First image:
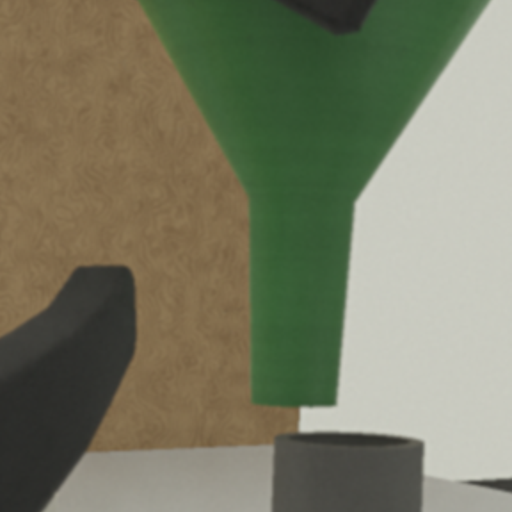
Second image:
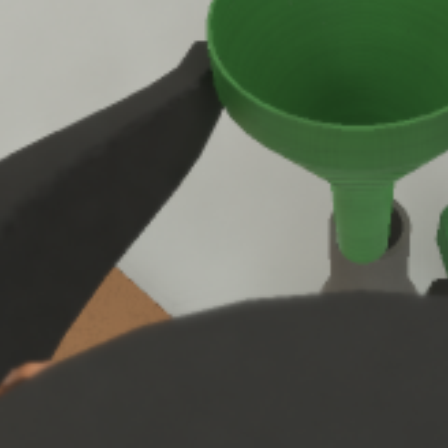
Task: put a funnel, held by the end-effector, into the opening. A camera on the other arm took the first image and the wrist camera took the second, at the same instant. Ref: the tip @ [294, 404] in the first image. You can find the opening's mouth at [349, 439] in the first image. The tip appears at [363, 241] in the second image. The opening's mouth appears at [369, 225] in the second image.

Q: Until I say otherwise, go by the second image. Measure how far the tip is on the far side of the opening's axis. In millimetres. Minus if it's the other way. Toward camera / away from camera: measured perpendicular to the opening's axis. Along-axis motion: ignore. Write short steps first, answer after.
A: The second image: tip at [363, 241], opening at [369, 225]
The first image: tip at [294, 404], opening at [349, 439]
Let g be the gap along the axis, d the offset away from the second image's camera, and s the offset to the right in the second image
s ≈ -1.5 mm
In the second image it looks -3.6 mm out along the axis: 0.58 g + 0.81 d = -3.6
In the first image it looks 4.3 mm out along the axis: 0.99 g - 0.11 s = 4.3
Solving: g = 4.2 mm, d = -7.4 mm
Final answer: -7.4

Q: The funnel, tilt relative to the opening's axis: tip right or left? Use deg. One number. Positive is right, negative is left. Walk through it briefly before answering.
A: Tip at [363, 241]
50 mm back along its center line: [361, 89]
If it were straight, that would be at [363, 89]
The difference has a component of 1.8 px left
At about 5.2 px/mm, that's 1.8 / 5.2 = 0.3 mm
Its back end leans asin(0.3 / 50) = 0° that way
Final answer: 0
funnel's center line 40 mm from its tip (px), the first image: [306, 99]
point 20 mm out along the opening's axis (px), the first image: [355, 284]
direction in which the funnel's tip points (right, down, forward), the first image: [-0.04, 1.00, -0.07]
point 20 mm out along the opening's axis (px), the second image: [370, 171]
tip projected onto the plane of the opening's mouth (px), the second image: [362, 252]
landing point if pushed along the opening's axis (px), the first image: [292, 436]
